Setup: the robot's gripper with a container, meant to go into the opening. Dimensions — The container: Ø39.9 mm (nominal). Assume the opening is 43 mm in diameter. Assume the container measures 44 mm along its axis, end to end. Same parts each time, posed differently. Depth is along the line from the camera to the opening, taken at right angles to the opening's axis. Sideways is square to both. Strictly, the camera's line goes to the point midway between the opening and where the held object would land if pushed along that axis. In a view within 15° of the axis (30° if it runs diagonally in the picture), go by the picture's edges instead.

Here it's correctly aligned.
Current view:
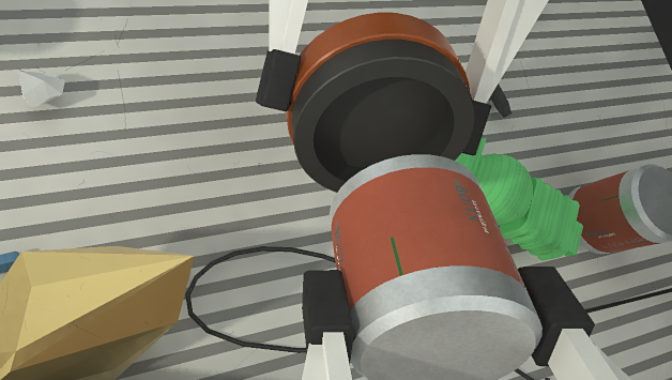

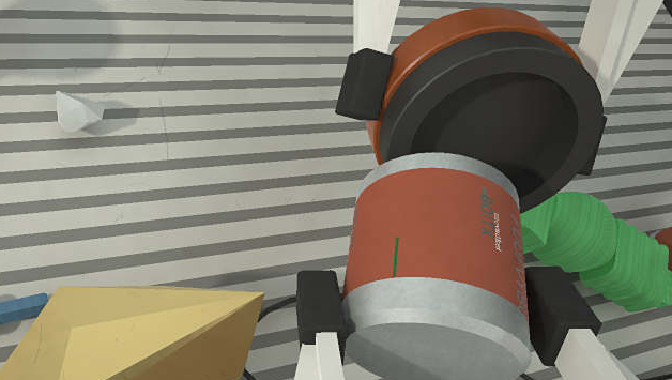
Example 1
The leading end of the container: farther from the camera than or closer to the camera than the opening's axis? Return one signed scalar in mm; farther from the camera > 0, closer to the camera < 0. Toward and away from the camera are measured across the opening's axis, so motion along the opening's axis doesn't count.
0

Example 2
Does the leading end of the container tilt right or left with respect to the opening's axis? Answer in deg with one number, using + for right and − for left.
+20.0

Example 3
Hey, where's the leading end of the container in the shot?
(434, 198)

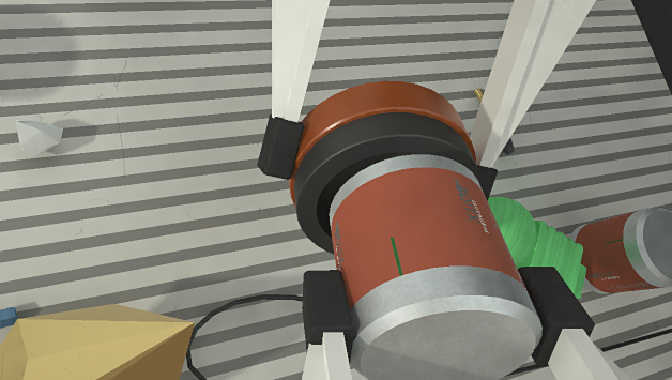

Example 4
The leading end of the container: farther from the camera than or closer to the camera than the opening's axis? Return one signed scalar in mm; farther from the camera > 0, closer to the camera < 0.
-12

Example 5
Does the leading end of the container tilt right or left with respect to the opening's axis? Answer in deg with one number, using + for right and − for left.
0.0

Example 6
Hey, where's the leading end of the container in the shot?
(402, 205)

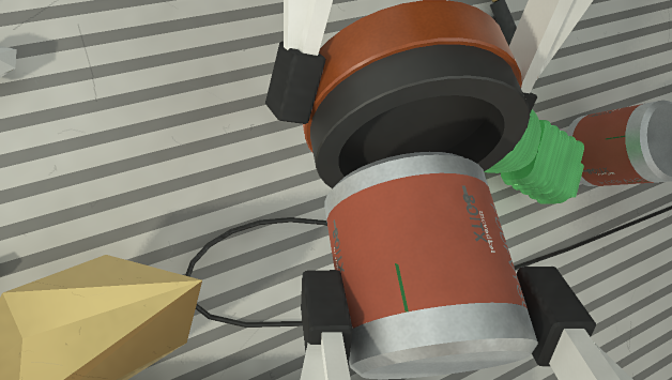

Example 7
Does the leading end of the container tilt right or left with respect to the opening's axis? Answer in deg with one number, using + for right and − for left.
+2.0

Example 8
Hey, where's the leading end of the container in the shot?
(400, 187)

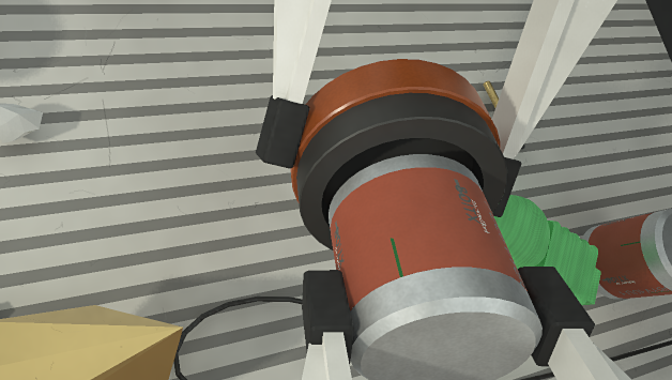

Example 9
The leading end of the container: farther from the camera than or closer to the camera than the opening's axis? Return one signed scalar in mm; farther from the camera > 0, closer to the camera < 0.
+1

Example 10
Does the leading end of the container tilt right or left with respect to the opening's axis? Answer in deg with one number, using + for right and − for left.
-0.2

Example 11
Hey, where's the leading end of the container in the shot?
(401, 204)

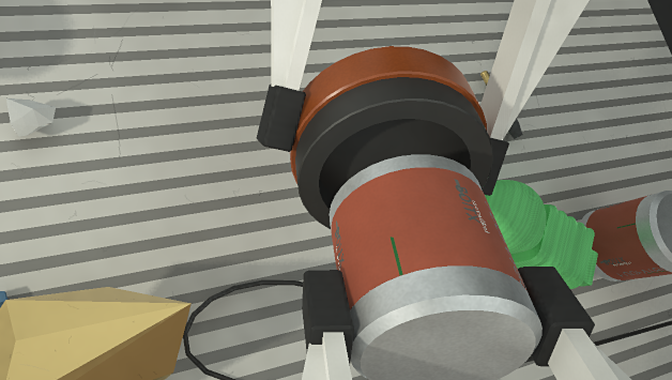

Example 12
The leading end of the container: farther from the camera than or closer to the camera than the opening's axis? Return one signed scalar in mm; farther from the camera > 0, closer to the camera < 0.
-1

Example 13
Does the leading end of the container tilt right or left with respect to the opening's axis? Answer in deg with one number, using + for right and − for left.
0.0

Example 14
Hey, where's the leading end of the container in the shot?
(402, 205)

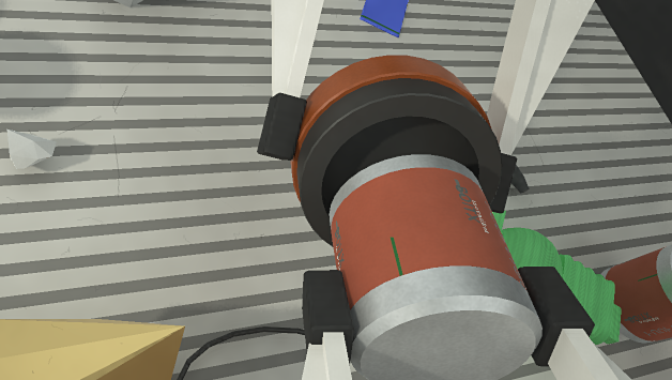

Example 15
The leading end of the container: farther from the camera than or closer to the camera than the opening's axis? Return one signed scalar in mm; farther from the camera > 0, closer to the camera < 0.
+2

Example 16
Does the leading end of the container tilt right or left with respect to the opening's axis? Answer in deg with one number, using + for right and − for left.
+4.2

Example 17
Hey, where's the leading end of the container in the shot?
(402, 205)

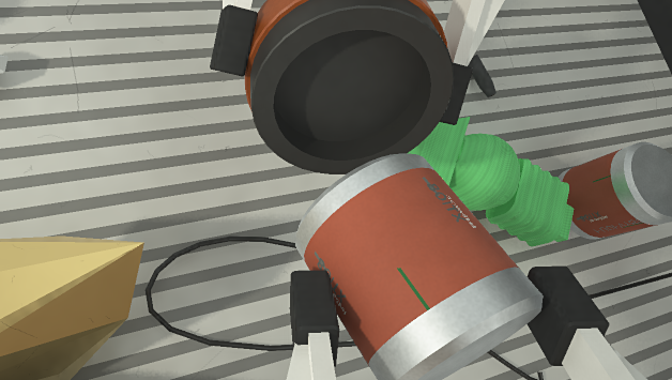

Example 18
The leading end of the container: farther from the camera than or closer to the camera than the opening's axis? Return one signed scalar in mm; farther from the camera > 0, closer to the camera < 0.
+14

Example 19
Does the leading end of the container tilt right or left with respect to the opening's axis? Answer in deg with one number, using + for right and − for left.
-19.9

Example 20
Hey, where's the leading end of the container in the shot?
(358, 202)
